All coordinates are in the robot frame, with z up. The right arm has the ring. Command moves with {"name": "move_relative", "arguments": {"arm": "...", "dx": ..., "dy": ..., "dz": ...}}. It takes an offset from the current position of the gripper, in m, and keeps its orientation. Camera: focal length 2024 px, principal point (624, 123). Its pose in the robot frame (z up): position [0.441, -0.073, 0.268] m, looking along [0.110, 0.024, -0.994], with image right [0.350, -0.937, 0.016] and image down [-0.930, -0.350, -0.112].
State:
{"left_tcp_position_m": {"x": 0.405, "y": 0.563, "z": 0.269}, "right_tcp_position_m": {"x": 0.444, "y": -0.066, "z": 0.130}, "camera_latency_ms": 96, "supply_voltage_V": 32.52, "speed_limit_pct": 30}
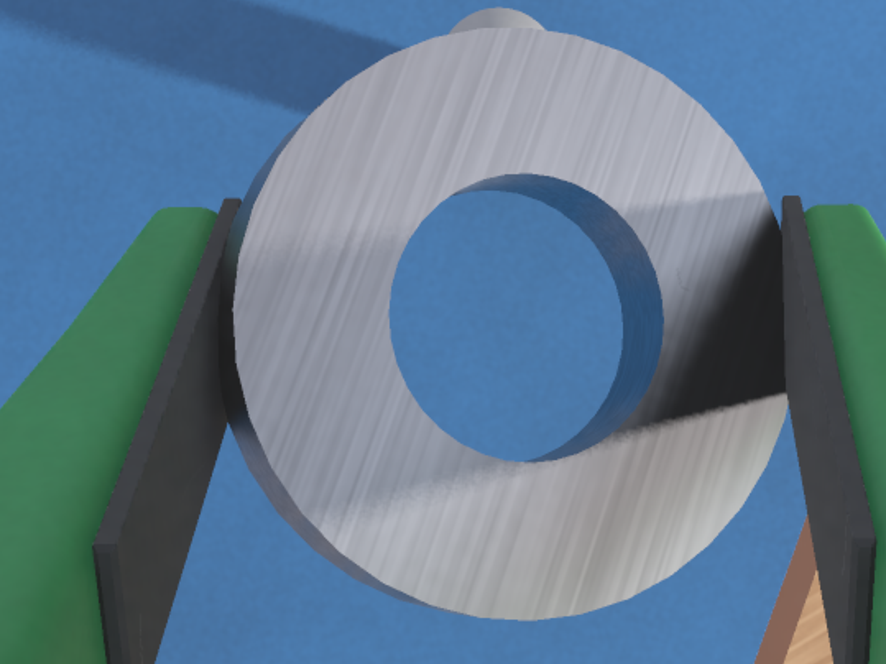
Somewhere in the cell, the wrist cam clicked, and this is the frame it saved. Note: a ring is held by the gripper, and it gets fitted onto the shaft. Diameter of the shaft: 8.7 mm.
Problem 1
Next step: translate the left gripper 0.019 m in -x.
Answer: {"name": "move_relative", "arguments": {"arm": "left", "dx": -0.019, "dy": 0.000, "dz": 0.000}}
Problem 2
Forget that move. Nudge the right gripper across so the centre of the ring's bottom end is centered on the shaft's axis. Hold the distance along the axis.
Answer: {"name": "move_relative", "arguments": {"arm": "right", "dx": 0.018, "dy": 0.007, "dz": 0.000}}
